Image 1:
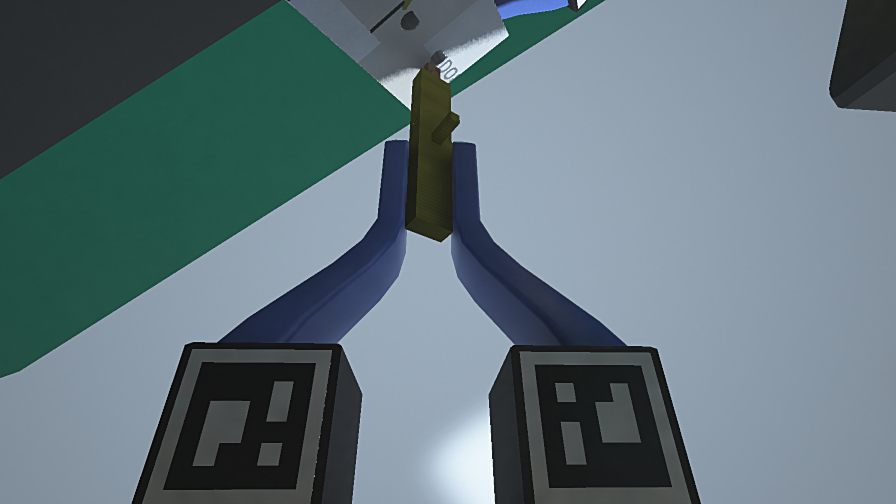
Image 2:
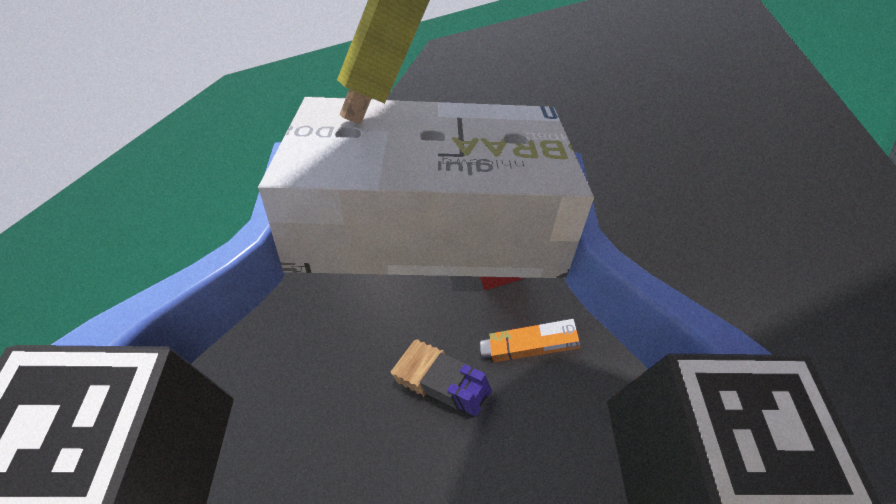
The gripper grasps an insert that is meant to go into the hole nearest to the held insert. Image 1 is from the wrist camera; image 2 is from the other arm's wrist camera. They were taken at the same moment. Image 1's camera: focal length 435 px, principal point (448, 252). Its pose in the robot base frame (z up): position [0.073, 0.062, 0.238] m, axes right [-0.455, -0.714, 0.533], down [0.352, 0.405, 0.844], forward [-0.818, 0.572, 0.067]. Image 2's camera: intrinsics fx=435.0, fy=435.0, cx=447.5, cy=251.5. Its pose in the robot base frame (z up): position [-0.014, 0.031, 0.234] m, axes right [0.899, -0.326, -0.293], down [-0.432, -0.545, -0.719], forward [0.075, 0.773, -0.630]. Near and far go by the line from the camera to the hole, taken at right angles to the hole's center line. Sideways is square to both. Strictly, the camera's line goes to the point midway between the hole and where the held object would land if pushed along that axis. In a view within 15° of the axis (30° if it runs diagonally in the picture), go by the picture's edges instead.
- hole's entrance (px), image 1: (439, 57)
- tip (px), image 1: (431, 69)
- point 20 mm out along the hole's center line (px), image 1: (486, 131)
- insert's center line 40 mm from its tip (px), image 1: (429, 221)
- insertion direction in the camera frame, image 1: [-0.47, -0.84, 0.27]
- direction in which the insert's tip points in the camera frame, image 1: [-0.01, -0.84, 0.55]
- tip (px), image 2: (350, 119)
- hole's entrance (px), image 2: (348, 133)
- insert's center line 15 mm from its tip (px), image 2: (389, 24)
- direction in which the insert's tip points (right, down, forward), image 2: [-0.46, 0.82, 0.35]
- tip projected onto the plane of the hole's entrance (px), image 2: (350, 125)
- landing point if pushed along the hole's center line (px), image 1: (429, 65)
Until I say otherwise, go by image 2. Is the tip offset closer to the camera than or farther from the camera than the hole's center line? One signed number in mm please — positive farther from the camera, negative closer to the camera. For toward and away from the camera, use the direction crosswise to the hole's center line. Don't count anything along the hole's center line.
2.4
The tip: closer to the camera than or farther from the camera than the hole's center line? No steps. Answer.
farther
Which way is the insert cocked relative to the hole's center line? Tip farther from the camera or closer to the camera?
closer
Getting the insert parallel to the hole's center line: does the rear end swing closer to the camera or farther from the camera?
closer
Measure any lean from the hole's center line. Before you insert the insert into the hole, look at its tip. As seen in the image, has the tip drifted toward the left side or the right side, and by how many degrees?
The left side, 28.2 degrees
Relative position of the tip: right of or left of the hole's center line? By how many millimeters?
right, 0.5 mm
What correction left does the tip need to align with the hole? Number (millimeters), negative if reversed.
0.5
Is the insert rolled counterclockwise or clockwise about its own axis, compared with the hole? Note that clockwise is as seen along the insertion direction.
counterclockwise
